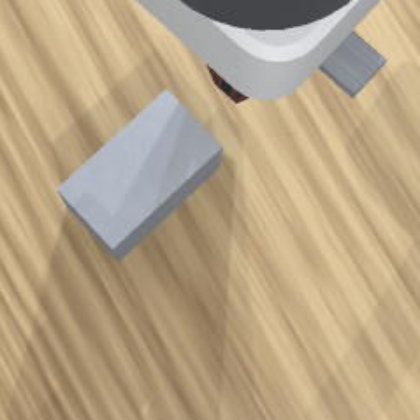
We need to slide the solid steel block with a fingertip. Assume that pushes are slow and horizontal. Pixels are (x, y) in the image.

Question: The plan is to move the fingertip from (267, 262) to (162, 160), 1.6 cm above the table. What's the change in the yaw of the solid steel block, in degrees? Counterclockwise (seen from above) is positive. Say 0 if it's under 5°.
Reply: 37
